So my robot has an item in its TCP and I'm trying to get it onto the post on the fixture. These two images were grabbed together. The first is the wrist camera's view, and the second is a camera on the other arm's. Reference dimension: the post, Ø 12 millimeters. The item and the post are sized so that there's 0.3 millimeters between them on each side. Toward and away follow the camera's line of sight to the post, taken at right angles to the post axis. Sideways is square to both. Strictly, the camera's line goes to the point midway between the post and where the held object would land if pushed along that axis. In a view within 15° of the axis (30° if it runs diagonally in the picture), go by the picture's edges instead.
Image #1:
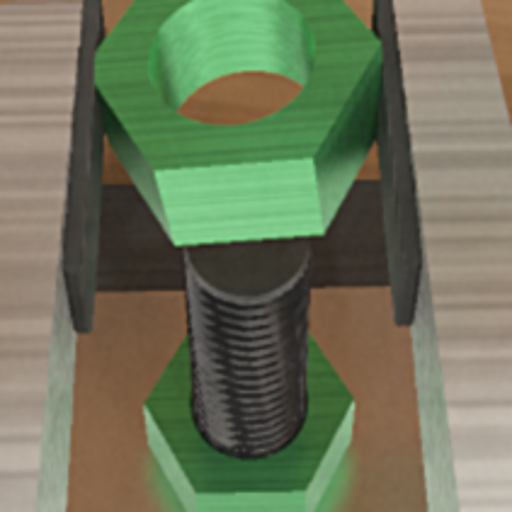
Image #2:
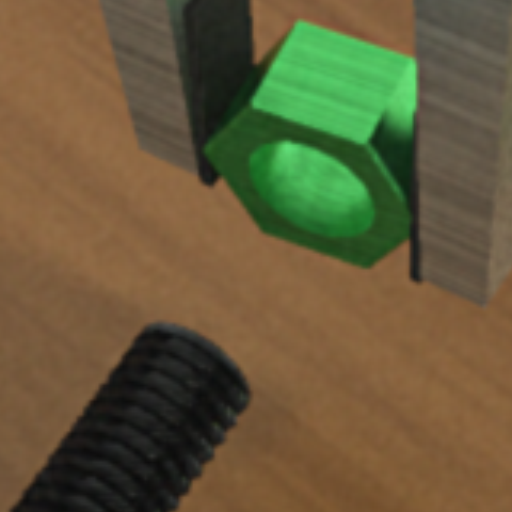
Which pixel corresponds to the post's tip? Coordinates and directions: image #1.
[247, 241]
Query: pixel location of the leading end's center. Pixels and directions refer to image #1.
[247, 133]
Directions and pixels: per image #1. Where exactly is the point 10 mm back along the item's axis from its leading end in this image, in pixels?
[231, 56]
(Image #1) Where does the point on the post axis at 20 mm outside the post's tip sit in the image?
[245, 109]
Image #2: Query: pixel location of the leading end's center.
[310, 190]
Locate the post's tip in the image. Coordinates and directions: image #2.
[197, 364]
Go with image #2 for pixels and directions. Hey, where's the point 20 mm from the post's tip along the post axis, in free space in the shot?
[311, 205]
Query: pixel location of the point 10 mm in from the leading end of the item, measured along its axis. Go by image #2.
[355, 110]
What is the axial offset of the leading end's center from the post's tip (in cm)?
1.99 cm
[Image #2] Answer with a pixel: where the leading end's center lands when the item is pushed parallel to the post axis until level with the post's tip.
[196, 350]
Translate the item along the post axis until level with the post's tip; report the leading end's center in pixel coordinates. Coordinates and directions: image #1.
[248, 264]
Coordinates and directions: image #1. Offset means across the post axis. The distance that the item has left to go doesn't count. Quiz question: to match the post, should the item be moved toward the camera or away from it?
Away from it
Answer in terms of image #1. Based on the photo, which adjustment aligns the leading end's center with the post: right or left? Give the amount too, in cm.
left, 0.01 cm
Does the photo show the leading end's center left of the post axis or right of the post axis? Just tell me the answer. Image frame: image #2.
left
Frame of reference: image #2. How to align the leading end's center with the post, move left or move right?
right
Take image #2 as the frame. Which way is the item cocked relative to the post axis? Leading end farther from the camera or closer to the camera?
closer
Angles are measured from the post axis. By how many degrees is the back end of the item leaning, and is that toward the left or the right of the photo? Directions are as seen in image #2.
6°, toward the left.
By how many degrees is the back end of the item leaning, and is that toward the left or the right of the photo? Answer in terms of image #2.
6°, toward the left.
